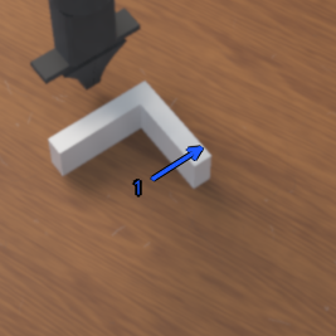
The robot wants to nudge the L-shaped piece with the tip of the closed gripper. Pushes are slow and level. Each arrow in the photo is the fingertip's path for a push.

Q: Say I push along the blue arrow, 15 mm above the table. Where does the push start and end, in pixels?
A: From (153, 178) to (200, 148)

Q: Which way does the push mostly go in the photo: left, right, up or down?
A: right

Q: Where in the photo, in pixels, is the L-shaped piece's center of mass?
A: (134, 133)

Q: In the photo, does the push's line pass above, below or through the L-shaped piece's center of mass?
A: Below it

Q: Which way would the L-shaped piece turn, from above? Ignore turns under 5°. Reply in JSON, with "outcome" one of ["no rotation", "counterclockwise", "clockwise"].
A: {"outcome": "counterclockwise"}
